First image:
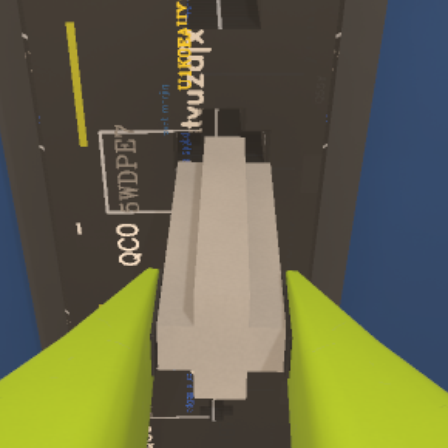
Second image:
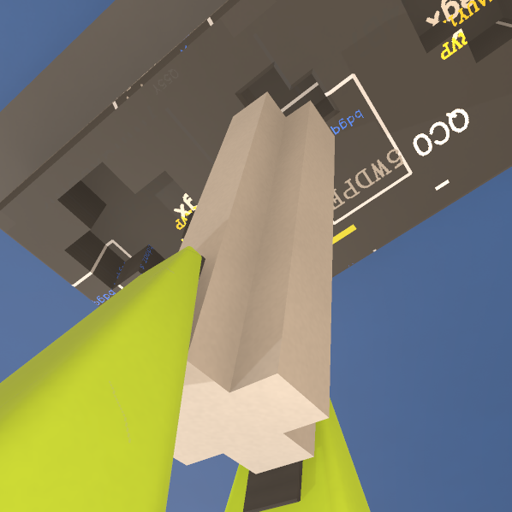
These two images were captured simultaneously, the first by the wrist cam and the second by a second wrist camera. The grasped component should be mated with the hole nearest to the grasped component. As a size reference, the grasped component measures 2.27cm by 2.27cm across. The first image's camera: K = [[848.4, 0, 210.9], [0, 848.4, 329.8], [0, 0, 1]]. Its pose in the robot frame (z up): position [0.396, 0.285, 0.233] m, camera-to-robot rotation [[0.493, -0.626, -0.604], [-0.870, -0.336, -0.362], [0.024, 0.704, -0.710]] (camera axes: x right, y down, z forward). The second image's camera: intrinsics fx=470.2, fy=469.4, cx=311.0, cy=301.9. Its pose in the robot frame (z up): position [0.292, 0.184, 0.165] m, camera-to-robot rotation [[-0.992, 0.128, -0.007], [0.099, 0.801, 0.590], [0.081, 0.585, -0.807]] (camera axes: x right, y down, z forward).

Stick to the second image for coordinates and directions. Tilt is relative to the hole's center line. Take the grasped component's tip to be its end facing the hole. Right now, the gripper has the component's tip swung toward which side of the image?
Right
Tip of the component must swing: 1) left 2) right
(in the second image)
1
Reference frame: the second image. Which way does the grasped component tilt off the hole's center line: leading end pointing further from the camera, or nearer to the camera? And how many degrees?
8° nearer
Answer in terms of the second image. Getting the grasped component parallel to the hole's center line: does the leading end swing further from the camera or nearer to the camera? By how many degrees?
8° further
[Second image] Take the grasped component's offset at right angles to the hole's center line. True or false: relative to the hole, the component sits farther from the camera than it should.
True
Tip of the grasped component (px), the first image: [223, 180]
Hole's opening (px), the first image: [221, 150]
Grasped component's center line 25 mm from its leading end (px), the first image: [223, 226]
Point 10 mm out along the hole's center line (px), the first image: [222, 172]
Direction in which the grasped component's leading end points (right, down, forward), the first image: [0.02, -0.56, 0.83]
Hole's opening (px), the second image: [285, 121]
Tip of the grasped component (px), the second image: [281, 146]
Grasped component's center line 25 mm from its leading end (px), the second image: [269, 205]
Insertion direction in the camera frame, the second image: [-0.08, -0.58, 0.81]
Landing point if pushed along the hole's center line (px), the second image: [279, 126]
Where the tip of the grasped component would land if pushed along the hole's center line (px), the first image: [221, 144]
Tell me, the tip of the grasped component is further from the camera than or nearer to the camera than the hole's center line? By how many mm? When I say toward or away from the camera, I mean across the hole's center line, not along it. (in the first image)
2 mm nearer
